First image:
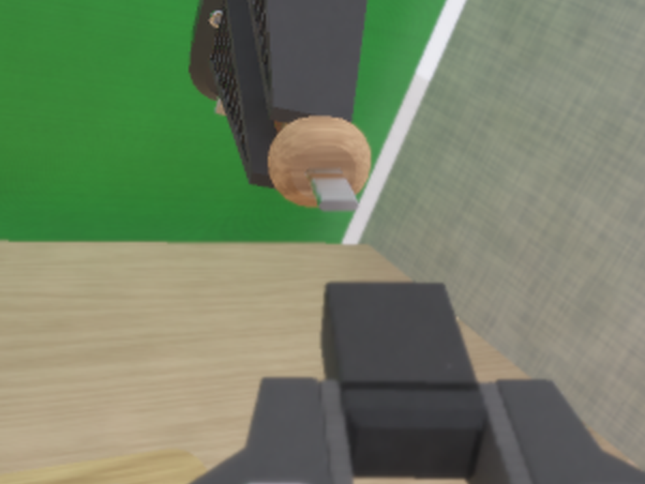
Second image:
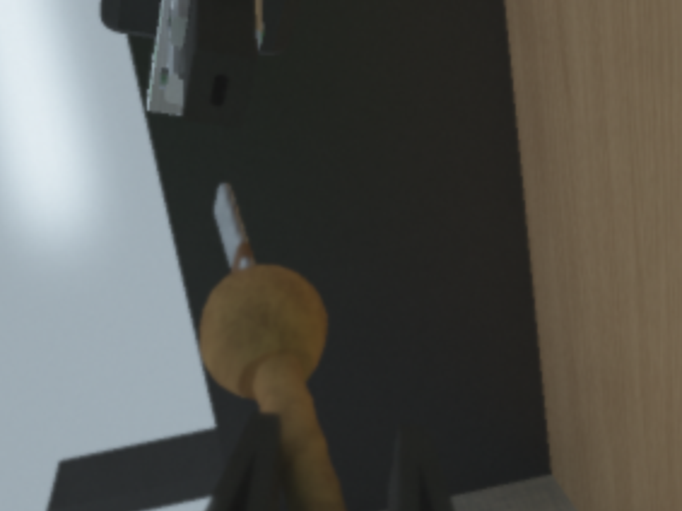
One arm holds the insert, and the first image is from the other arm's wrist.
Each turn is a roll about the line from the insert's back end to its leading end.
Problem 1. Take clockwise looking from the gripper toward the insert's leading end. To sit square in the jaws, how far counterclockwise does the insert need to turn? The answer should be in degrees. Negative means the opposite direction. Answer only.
13
